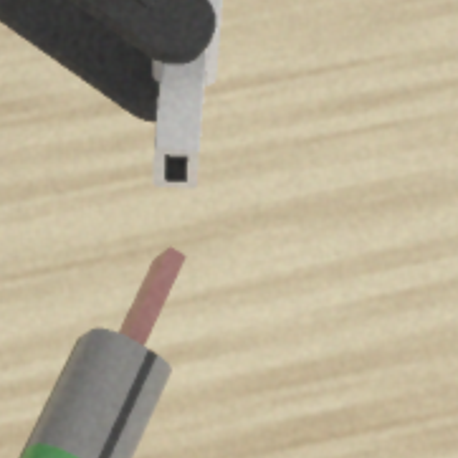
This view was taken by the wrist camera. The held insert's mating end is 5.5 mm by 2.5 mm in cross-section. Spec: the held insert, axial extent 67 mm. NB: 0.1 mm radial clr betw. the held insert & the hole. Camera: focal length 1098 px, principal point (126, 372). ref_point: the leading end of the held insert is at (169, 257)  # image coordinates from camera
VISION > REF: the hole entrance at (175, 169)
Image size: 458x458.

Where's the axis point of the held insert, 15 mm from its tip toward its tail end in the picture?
(122, 357)

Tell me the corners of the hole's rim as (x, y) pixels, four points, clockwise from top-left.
(165, 155), (187, 156), (185, 182), (164, 180)

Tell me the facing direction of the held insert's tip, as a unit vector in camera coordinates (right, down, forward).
[0.40, -0.85, 0.33]

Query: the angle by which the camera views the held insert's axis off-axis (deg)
64 degrees

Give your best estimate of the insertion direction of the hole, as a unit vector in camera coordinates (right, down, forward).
[0.09, -0.92, 0.38]

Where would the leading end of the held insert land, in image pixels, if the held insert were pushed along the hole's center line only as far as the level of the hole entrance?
(174, 199)

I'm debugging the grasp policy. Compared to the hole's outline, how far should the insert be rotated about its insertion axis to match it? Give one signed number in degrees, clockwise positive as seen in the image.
-24°

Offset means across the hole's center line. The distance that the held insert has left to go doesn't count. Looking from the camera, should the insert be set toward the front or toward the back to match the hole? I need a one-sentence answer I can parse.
It should be set toward the front.

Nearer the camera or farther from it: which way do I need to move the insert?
Nearer the camera.

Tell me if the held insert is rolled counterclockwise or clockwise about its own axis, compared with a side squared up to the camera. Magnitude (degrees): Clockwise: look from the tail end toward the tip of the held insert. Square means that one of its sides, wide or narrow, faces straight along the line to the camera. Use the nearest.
clockwise, 13 degrees

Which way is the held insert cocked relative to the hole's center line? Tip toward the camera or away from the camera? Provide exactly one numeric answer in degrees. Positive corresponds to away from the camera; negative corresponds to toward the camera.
-1

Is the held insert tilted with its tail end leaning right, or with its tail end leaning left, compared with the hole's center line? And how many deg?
left, 18 degrees

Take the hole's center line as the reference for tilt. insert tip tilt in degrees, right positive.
18

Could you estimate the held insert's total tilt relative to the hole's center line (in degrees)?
19 degrees
